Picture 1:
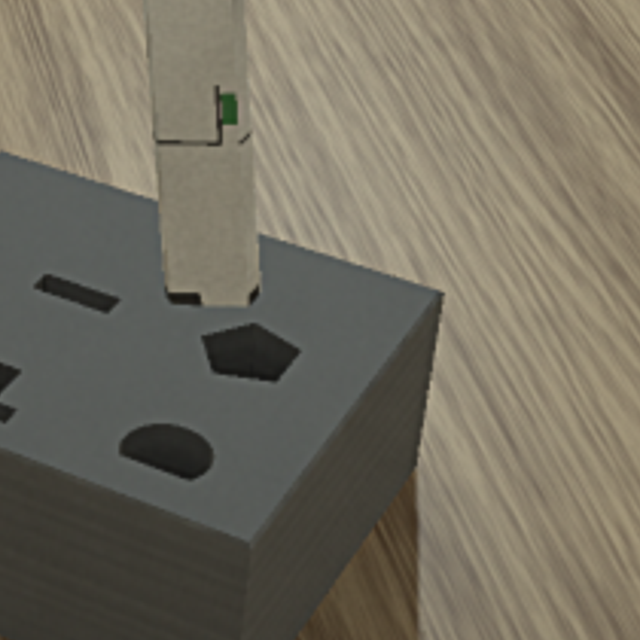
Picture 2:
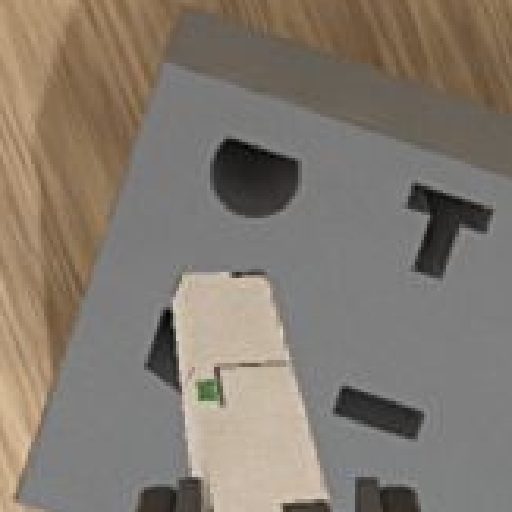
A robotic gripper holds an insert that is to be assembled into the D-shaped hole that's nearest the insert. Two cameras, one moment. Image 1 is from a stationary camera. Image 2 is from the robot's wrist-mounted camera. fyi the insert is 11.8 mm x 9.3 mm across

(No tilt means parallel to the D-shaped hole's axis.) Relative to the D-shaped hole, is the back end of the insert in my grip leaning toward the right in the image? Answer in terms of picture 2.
Yes
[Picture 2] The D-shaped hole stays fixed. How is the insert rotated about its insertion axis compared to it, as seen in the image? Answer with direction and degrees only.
counterclockwise 19 degrees
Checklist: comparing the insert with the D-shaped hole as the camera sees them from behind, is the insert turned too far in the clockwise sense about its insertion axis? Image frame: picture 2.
No
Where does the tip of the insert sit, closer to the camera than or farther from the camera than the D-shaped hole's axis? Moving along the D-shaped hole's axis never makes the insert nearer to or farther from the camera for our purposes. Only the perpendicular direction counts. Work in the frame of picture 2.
Farther
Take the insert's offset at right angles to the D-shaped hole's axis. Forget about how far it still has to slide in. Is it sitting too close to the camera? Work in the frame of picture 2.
No
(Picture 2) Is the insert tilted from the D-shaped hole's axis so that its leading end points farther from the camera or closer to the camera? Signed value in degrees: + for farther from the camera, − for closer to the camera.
1
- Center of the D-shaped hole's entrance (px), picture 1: x=166, y=453
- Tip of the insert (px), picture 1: x=213, y=293
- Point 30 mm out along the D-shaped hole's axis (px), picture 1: x=183, y=262
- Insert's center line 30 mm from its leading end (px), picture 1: x=199, y=89
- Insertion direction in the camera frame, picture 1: [0.03, 0.83, 0.56]
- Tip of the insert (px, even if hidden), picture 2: x=221, y=298
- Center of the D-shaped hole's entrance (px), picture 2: x=255, y=173
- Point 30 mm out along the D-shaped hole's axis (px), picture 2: x=247, y=264
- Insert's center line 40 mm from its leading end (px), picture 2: x=257, y=479
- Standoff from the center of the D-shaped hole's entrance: 20.2 mm
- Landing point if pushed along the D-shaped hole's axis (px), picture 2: x=229, y=233
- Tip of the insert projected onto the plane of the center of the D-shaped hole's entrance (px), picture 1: x=200, y=418
